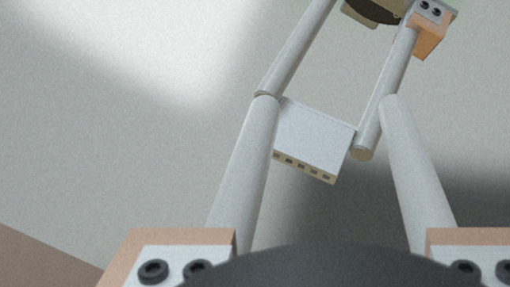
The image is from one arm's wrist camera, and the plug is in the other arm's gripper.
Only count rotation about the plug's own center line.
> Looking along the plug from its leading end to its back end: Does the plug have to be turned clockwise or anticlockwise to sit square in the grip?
clockwise
